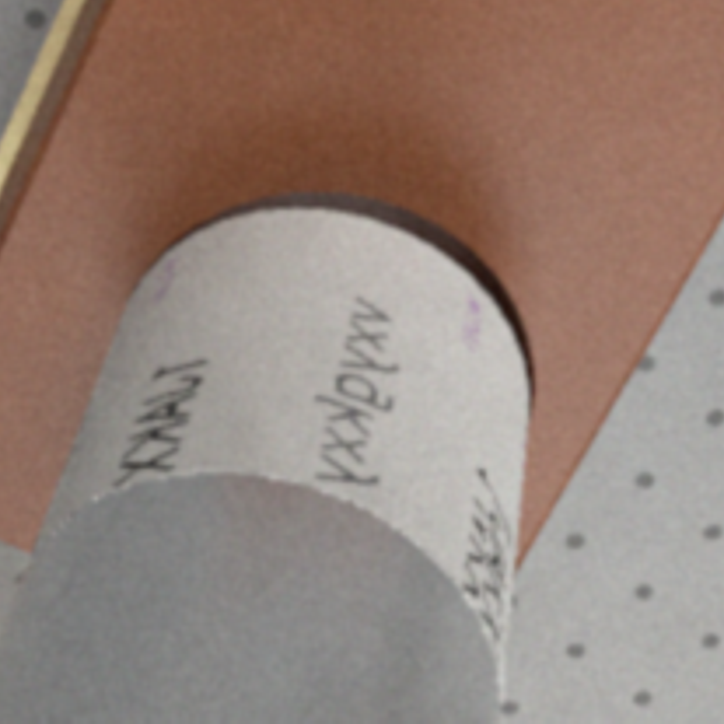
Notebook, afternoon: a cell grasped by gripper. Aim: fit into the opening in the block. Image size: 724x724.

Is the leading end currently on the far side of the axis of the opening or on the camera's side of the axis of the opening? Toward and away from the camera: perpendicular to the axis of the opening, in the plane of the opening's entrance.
camera's side
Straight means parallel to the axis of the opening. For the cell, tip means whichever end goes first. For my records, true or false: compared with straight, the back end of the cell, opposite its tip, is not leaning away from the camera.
False
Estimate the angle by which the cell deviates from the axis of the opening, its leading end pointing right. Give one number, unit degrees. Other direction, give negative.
+6
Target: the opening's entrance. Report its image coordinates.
(321, 380)
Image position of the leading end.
(318, 387)
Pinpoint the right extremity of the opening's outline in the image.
(533, 398)
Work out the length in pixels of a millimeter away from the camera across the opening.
10.4
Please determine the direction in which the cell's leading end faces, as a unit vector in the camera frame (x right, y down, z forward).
[0.18, -0.39, 0.90]
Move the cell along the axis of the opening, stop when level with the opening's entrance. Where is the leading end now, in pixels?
(322, 331)
